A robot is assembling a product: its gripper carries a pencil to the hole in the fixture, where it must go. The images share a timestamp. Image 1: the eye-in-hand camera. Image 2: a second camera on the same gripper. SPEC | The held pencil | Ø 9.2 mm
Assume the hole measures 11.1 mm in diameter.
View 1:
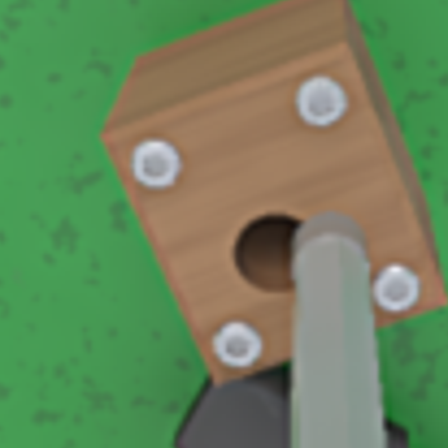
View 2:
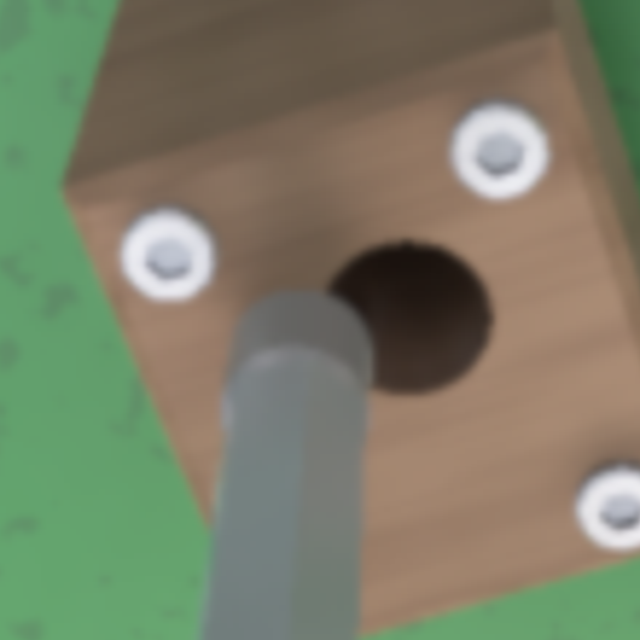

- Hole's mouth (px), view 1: (276, 253)
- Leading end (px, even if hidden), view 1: (330, 243)
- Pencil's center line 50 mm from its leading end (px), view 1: (336, 425)
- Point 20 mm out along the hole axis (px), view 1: (273, 315)
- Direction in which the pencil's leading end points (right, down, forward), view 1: [-0.02, -0.47, 0.88]
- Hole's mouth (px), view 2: (407, 319)
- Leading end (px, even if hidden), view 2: (300, 348)
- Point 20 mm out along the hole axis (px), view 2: (407, 467)
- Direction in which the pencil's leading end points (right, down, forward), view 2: [0.00, -0.48, 0.88]
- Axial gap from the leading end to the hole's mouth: 1.1 mm
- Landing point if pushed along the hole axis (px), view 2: (301, 341)
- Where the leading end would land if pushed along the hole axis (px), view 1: (330, 240)
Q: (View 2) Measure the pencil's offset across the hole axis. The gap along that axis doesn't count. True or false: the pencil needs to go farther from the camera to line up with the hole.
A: False
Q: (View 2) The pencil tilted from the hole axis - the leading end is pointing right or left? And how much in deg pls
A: 0 degrees
